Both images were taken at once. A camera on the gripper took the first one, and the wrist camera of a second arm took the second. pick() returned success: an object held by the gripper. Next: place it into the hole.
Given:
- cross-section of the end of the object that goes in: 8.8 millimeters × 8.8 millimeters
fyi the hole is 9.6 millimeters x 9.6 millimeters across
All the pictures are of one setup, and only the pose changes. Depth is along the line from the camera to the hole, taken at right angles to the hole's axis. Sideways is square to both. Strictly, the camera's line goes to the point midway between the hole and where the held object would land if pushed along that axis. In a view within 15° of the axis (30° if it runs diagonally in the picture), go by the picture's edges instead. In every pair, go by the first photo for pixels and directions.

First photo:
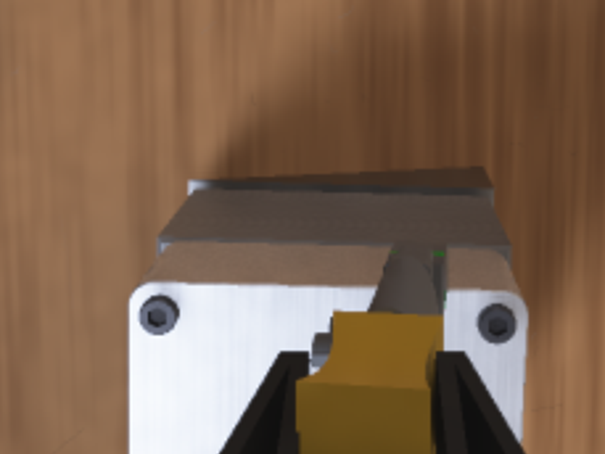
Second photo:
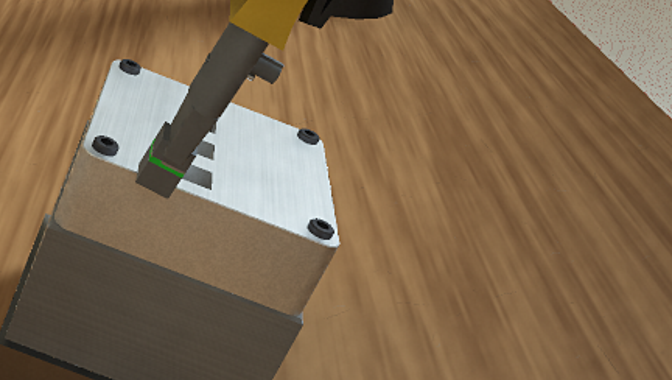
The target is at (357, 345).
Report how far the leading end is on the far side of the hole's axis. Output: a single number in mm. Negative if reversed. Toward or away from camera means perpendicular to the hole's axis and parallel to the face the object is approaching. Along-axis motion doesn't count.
-14
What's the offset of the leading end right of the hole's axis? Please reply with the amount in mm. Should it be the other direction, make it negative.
11

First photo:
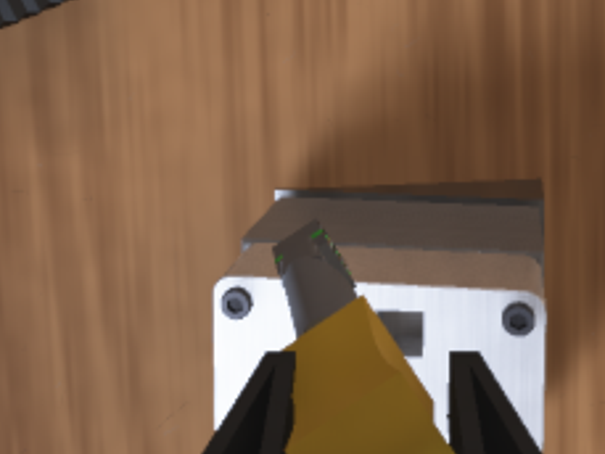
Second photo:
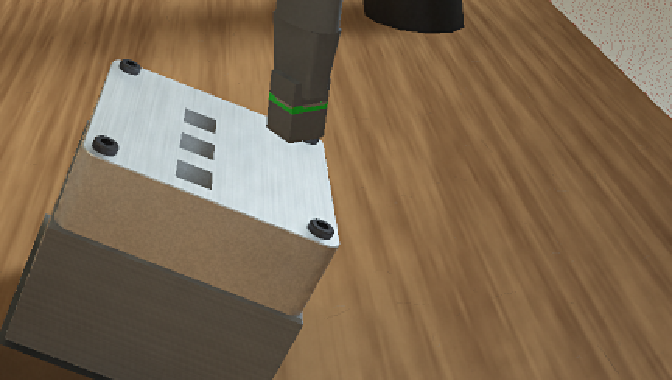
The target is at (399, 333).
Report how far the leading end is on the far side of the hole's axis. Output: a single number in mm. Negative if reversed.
-20
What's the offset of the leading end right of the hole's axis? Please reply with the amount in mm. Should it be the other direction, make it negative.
-21
